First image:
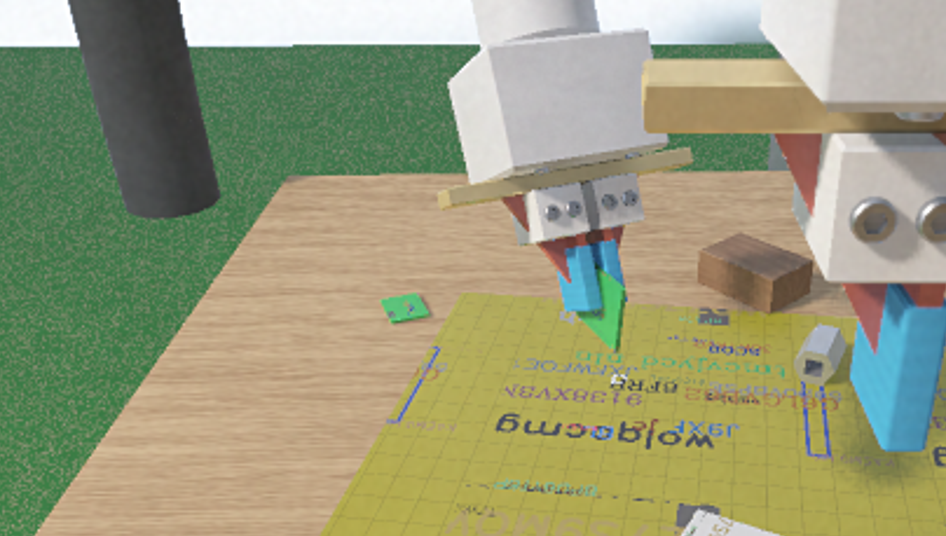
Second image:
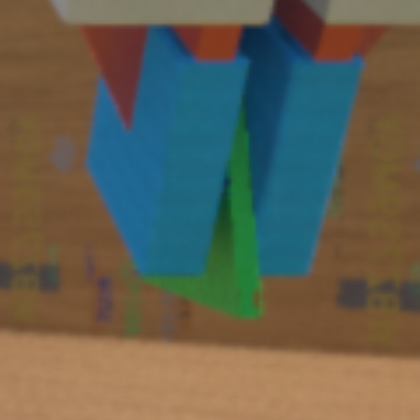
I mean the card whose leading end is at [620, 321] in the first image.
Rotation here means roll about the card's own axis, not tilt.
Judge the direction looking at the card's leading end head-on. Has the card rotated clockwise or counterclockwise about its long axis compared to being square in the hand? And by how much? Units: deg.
clockwise, 6°
